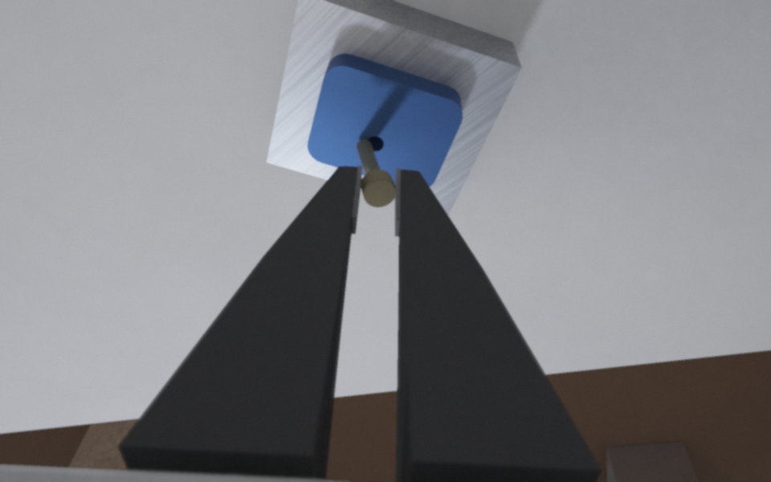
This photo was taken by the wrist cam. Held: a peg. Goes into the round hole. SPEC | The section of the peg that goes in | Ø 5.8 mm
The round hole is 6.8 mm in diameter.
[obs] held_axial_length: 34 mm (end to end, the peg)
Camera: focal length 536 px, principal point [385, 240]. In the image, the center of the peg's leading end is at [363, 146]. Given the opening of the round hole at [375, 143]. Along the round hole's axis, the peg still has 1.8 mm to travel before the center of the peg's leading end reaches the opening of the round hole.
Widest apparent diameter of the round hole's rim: 18 px
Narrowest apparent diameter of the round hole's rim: 15 px
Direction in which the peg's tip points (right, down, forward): [-0.19, -0.60, 0.78]
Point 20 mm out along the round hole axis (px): [371, 172]
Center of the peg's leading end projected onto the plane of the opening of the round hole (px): [364, 144]
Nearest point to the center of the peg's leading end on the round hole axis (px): [374, 146]
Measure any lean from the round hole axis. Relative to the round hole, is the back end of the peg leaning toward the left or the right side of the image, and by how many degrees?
Toward the right side, 13 degrees
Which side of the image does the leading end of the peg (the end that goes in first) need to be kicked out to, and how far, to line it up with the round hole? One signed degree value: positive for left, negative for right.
-13°
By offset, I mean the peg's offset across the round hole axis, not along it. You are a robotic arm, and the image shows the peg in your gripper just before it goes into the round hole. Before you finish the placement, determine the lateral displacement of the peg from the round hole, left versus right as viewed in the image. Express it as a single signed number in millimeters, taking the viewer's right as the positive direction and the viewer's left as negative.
-4 mm
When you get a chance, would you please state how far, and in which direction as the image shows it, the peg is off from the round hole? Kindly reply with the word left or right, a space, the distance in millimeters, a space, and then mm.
left 4 mm
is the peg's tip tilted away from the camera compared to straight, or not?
yes
